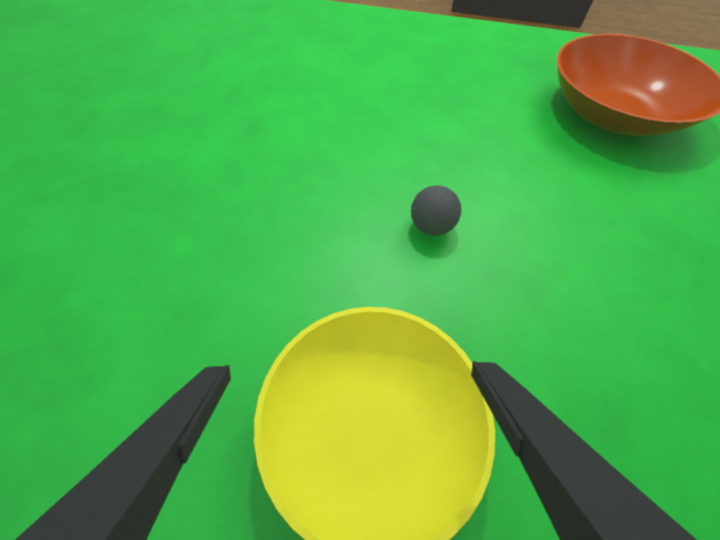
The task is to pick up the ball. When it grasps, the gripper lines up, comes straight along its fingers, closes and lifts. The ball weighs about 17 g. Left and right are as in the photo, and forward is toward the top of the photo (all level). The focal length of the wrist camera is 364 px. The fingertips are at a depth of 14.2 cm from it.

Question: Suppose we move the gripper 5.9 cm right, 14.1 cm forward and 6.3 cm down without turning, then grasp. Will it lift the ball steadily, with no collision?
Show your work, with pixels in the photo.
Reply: Open fingertips: (370, 210) and (495, 209)
Their height above the table: 2.2 cm
Way in: clear.
The fingers overlap it by 1.5 cm from their tips.
Width at the pads: 3.6 cm
Once gripped, the pads press on it about 20° from head-on.
Weight: about 17 g
Center of mass: (435, 210)
The pads can hold that.
Answer: Yes
